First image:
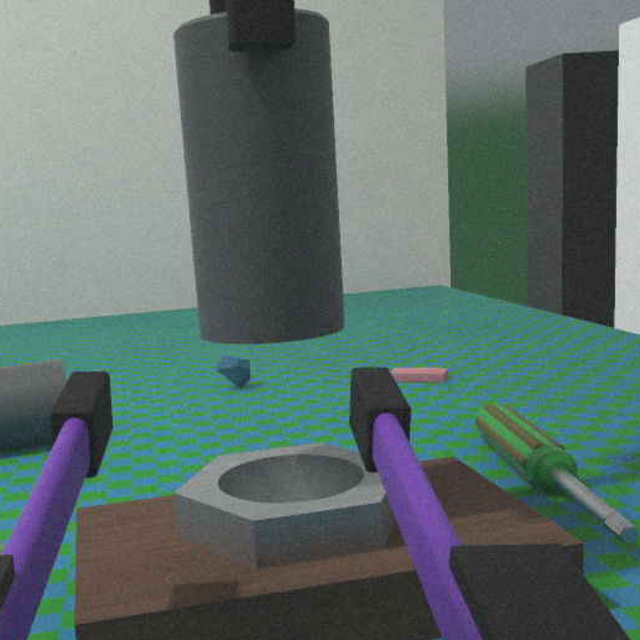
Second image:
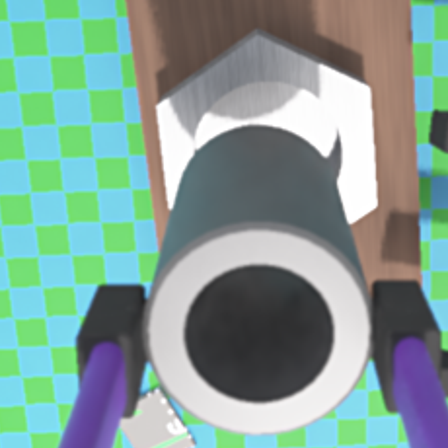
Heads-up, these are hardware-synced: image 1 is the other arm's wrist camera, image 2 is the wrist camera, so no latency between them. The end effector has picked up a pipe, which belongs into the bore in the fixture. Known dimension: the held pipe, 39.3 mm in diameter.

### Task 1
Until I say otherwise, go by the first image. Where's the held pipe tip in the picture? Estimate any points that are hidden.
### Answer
[272, 330]
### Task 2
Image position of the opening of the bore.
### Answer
[290, 476]
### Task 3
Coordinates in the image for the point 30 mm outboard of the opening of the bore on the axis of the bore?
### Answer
[283, 371]
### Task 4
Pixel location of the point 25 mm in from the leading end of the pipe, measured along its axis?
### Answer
[265, 238]
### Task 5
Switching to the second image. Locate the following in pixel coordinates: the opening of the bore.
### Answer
[268, 157]
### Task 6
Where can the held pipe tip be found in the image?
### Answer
[258, 205]
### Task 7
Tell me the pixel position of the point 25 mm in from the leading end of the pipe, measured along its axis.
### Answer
[258, 238]
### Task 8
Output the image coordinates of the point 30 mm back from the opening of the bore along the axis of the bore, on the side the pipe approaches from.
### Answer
[270, 186]
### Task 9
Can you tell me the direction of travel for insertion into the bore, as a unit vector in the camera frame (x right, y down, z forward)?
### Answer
[-0.03, -0.36, 0.93]
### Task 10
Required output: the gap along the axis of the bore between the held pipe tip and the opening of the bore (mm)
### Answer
40.9
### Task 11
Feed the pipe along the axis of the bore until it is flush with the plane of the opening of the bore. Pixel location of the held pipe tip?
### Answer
[257, 163]
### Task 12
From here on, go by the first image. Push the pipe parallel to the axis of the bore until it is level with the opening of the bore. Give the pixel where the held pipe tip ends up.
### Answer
[282, 474]
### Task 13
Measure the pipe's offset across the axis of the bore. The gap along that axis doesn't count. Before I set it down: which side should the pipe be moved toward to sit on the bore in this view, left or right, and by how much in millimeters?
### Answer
Right, 2.2 millimeters
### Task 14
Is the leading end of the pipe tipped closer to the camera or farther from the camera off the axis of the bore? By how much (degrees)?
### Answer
0 degrees
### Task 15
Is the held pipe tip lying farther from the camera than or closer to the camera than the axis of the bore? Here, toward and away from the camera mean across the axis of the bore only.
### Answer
Farther
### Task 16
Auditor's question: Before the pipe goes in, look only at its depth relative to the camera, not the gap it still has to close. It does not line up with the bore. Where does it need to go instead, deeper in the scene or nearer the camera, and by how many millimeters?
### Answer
Nearer the camera, 2.6 mm
